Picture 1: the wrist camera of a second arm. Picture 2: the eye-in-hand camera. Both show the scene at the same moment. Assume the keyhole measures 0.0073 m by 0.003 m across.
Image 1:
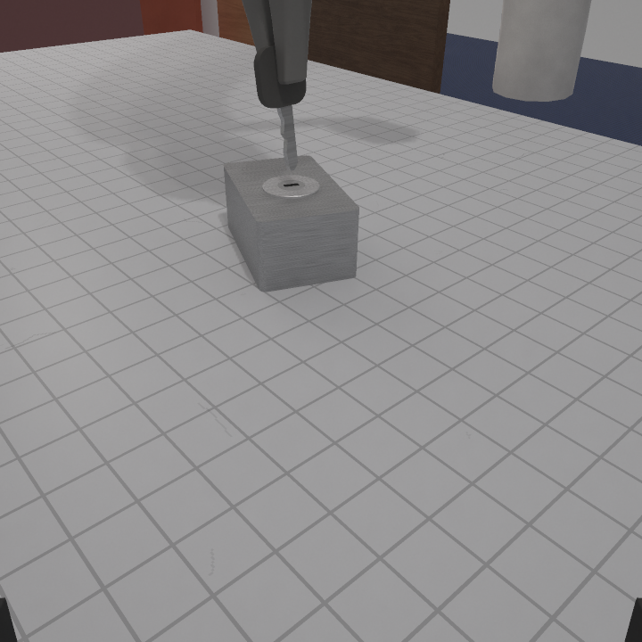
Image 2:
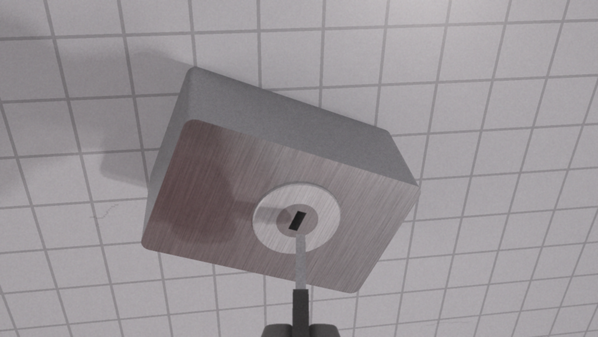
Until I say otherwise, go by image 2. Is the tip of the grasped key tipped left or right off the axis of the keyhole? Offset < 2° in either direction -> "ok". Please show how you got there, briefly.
Tip at [300, 236]
30 mm back along its center line: [300, 315]
If it were straight, that would be at [317, 314]
The difference has a component of 16.8 px left
At about 3.99 px/mm, that's 16.8 / 3.99 = 4.2 mm
Its rear end leans asin(4.2 / 30) = 8° that way, so its tip points right
So: right
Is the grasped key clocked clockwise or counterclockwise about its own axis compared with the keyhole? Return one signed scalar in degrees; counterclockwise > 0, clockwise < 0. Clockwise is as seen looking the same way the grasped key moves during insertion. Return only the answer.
+24
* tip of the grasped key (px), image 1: [291, 170]
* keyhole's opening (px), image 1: [291, 185]
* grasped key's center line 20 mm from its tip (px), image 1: [286, 126]
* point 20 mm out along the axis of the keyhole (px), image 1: [290, 143]
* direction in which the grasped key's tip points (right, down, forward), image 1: [0.09, 0.88, 0.46]
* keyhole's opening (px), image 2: [297, 220]
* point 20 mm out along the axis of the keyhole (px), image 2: [307, 266]
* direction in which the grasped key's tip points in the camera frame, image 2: [0.00, -0.55, 0.83]
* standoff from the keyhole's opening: 7.4 mm
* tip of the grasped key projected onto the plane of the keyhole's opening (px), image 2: [297, 220]
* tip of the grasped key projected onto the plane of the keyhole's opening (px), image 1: [291, 185]
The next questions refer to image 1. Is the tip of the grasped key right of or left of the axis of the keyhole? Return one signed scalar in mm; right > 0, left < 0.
0.0
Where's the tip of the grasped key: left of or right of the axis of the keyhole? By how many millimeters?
0.0 mm
